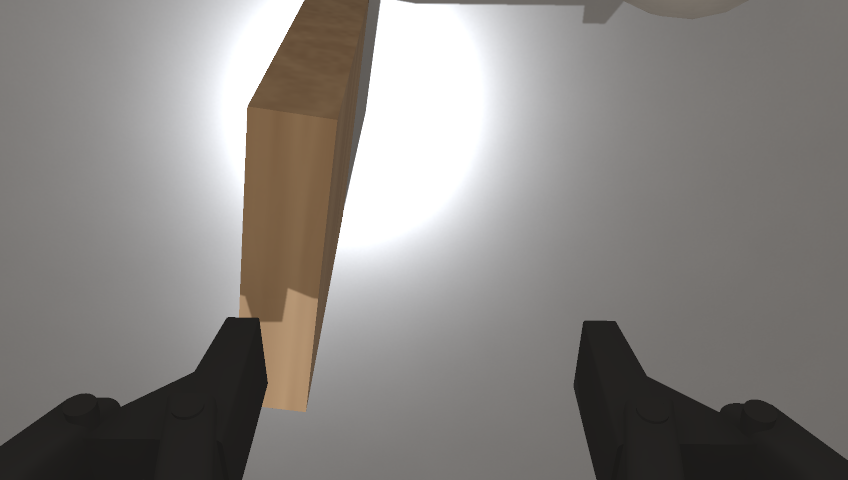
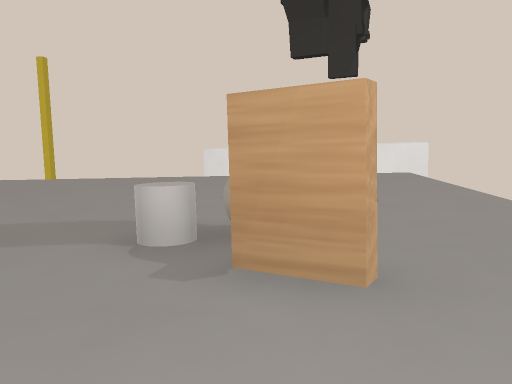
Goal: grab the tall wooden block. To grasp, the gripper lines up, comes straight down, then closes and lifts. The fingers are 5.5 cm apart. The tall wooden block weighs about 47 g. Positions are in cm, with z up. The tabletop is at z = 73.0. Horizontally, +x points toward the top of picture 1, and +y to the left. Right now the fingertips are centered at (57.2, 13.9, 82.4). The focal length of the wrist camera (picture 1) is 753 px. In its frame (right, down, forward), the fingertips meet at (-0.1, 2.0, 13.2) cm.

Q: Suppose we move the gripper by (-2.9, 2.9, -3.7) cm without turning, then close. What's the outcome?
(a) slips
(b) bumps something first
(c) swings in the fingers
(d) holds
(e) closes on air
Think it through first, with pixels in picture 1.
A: Open fingertips: (184, 344) and (415, 346)
Their height above the table: 5.7 cm
Way in: clear.
The fingers overlap it by 2.5 cm from their tips.
Width at the pads: 1.5 cm
Once gripped, the pads press on it about 5° from head-on.
Weight: about 47 g
Center of mass: (309, 176), 3.2 cm horizontally from the middle of where it's gripped
The pads can hold that.
Answer: d

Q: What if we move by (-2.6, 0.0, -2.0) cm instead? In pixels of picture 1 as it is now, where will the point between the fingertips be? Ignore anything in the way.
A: (421, 385)
